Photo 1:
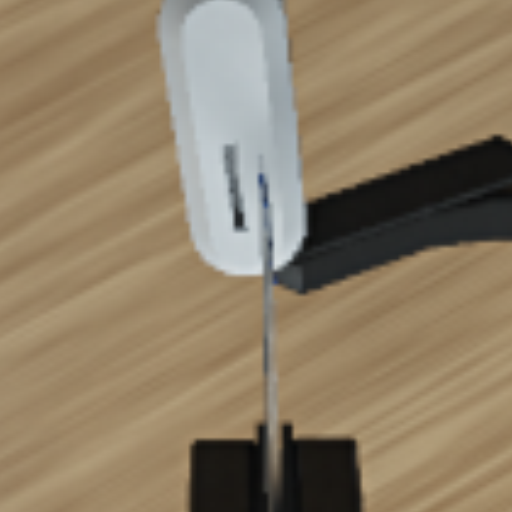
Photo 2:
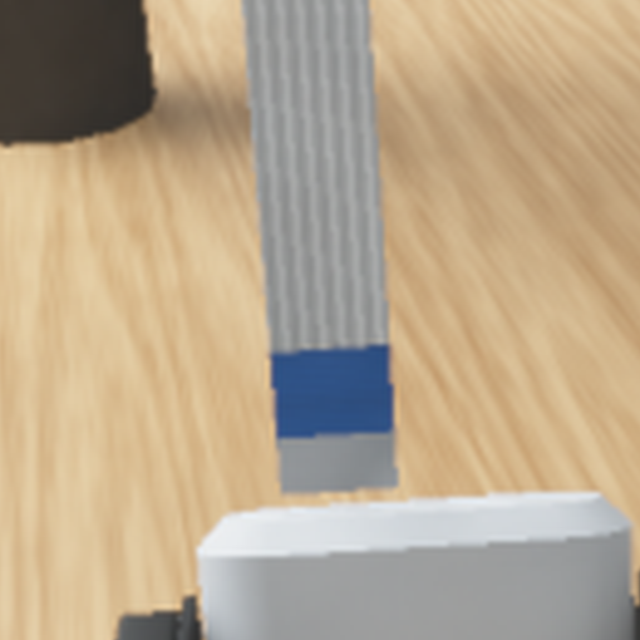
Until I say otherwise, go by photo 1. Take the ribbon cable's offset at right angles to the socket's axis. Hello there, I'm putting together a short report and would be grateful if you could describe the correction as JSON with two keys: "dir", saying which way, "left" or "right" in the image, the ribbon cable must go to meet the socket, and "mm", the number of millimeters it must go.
{"dir": "left", "mm": 3.1}
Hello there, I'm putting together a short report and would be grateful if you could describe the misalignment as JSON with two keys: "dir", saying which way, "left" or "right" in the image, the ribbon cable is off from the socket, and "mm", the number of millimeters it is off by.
{"dir": "right", "mm": 3.1}
